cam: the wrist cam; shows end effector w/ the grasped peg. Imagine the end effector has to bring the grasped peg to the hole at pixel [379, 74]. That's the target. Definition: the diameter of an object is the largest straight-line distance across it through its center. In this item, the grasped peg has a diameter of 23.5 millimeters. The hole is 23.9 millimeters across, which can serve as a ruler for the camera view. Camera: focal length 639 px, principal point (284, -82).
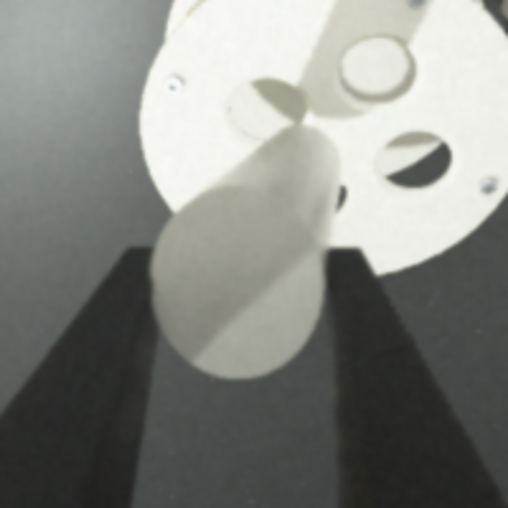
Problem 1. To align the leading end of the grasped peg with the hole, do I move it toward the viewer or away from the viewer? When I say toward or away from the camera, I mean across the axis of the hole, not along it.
toward

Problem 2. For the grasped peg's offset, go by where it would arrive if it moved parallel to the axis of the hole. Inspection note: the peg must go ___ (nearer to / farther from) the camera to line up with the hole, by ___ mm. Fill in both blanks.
Nearer to, 16.0 mm

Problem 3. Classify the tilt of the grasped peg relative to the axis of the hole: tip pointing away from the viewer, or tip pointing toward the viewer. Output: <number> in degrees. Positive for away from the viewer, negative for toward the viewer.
33.9

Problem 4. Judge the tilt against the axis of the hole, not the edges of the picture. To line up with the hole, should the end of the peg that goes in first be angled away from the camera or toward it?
toward

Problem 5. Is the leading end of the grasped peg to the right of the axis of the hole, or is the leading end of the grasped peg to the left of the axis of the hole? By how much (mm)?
26.2 mm left

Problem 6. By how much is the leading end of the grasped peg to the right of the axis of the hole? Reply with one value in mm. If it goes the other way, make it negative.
-26.2

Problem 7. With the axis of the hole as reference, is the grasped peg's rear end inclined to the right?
no

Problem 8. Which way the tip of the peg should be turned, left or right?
It should be turned to the left.
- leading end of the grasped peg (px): (300, 166)
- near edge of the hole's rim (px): (375, 40)
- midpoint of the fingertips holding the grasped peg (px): (245, 267)
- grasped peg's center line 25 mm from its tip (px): (292, 181)
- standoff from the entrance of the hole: 16.8 mm
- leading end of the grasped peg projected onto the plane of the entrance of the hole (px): (299, 128)
